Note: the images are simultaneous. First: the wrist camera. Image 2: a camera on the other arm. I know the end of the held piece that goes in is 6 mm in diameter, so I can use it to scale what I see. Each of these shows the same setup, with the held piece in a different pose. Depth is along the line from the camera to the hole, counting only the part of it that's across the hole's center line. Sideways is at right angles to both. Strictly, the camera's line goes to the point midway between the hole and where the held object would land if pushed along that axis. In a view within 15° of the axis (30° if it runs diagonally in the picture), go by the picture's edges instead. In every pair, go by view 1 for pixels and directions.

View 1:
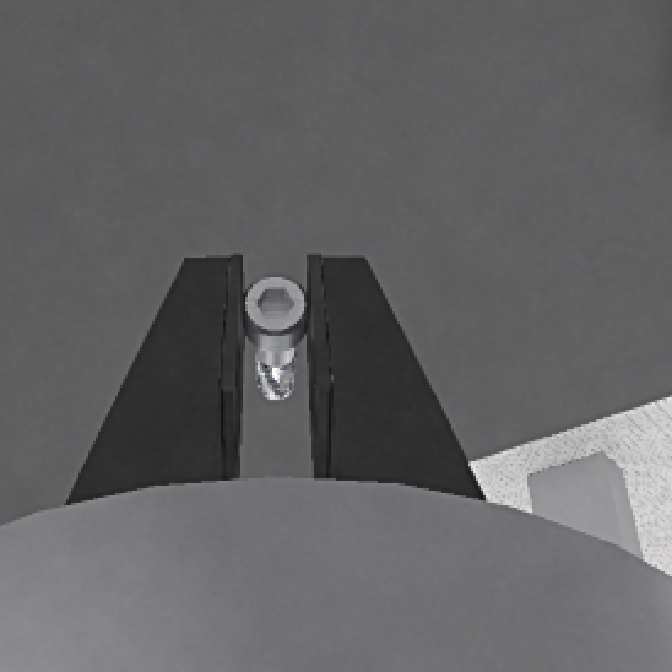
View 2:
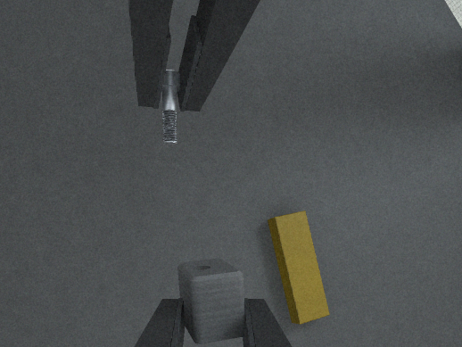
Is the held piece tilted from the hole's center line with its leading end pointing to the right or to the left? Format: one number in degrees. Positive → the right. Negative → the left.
-5

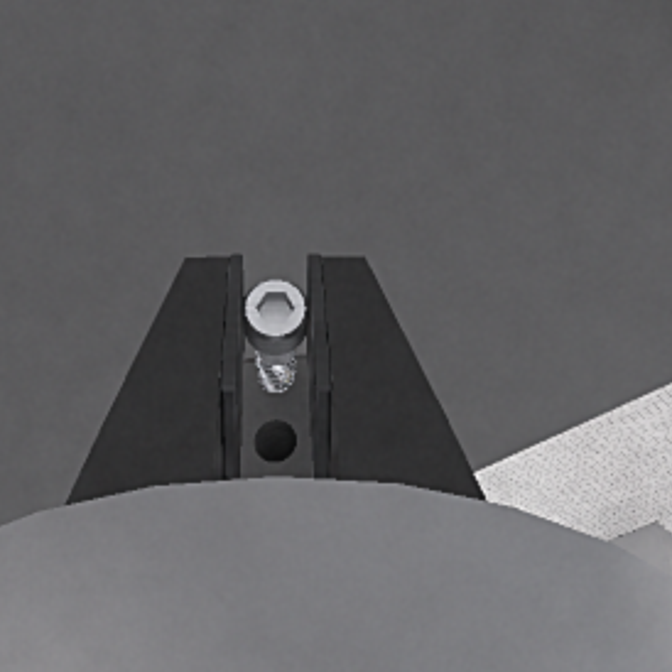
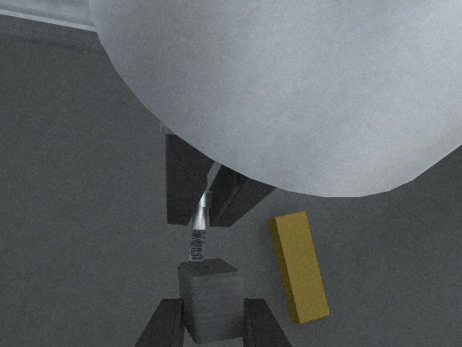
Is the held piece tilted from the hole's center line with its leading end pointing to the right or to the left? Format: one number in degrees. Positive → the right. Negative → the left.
-7

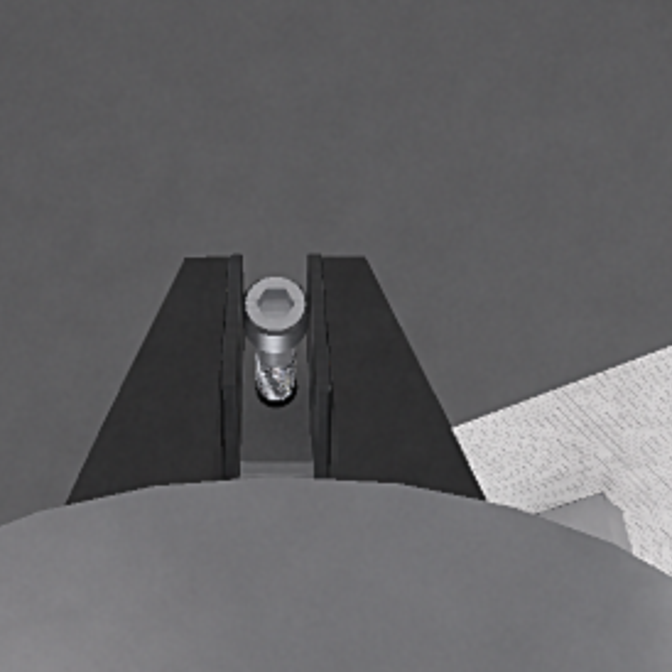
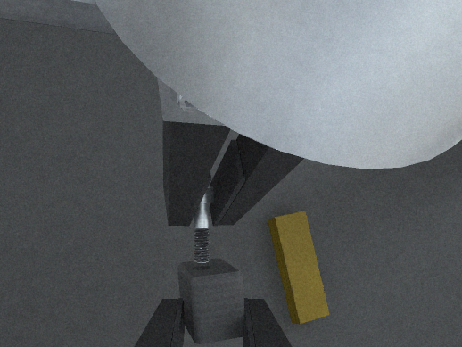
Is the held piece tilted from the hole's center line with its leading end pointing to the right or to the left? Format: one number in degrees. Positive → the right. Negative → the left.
-6

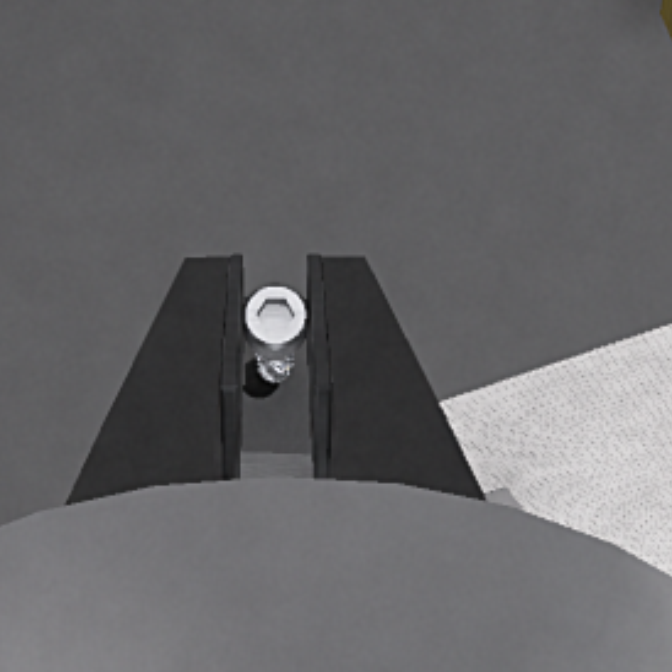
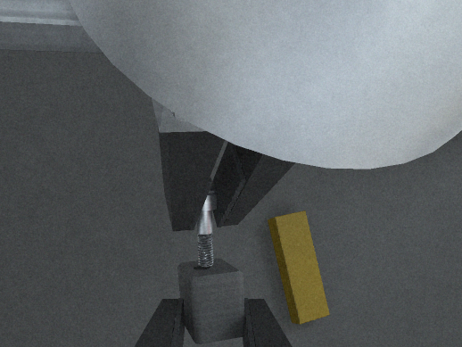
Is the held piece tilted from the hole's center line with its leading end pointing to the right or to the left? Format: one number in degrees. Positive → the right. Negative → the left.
0

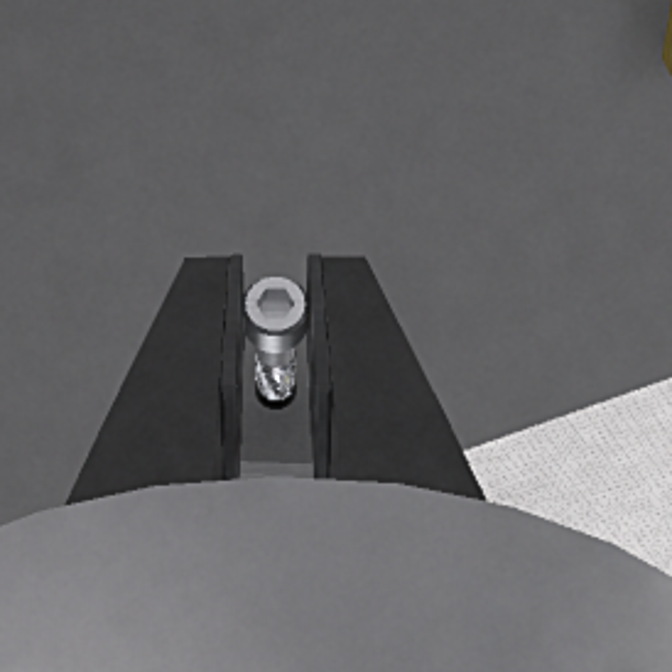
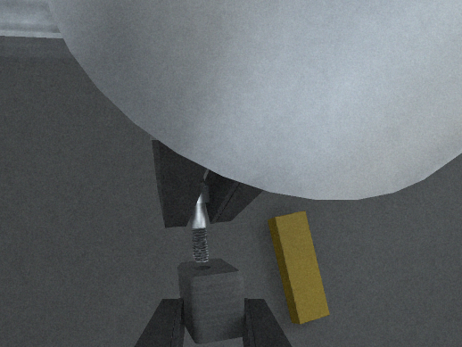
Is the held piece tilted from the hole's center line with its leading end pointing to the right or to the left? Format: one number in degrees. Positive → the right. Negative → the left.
0
